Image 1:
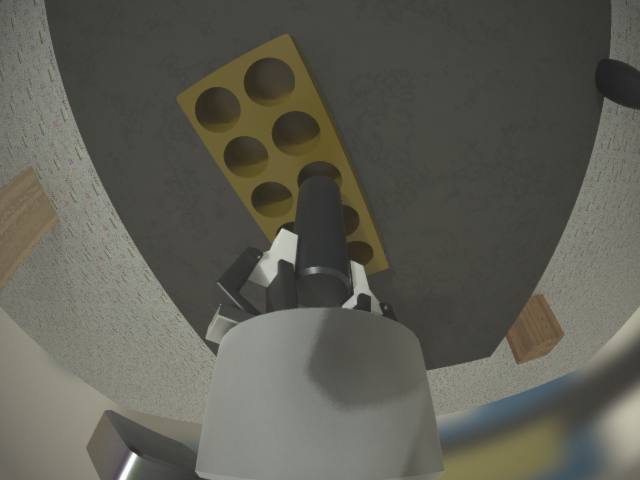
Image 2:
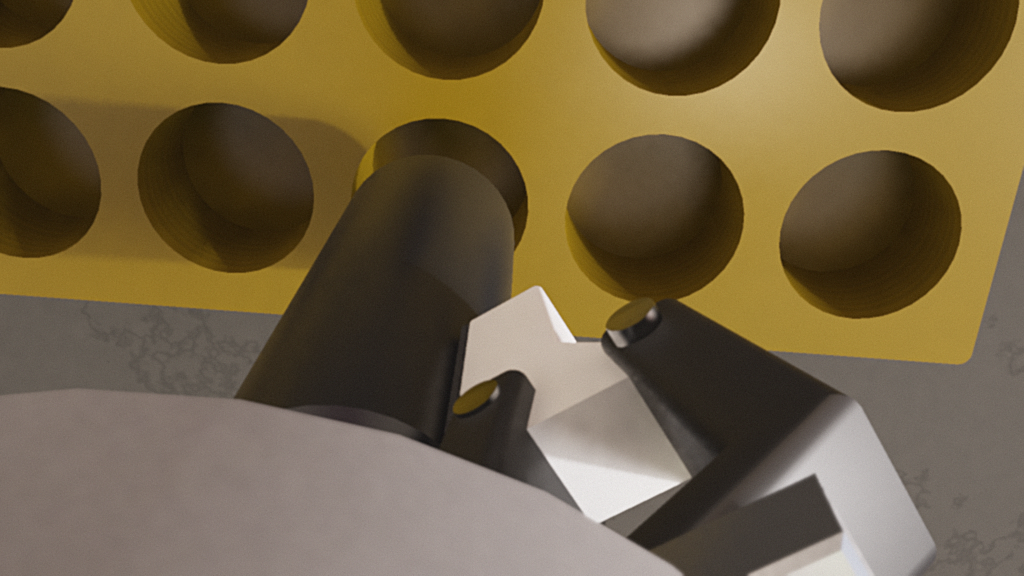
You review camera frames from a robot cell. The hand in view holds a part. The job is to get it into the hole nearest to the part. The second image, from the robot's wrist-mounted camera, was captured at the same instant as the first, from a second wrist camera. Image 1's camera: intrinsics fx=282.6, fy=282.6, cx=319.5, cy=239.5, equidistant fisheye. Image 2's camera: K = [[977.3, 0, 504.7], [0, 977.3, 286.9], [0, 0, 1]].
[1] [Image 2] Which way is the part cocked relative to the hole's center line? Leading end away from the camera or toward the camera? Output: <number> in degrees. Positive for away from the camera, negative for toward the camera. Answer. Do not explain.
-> 1
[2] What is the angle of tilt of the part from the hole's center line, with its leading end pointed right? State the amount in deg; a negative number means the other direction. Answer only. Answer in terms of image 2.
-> 0
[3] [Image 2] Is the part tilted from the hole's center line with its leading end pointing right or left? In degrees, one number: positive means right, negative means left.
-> 0
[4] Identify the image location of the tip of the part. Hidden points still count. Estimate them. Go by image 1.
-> [319, 192]
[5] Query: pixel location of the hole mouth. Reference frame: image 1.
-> [319, 181]
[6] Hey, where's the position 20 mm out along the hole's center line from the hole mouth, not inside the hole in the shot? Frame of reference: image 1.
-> [320, 194]
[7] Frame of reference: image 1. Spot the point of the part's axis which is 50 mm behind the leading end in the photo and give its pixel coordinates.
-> [319, 234]
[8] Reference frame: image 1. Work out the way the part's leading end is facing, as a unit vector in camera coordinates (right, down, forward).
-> [0.00, -0.63, 0.77]
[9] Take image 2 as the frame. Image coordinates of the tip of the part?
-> [430, 234]
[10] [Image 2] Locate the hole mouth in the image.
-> [439, 206]
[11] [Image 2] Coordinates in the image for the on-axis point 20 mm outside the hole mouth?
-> [428, 239]
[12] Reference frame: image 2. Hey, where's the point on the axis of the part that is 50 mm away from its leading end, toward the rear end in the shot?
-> [394, 353]
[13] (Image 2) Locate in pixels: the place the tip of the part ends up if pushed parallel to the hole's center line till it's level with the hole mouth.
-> [439, 205]
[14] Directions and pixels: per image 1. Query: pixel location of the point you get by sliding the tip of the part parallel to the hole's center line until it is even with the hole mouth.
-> [319, 181]
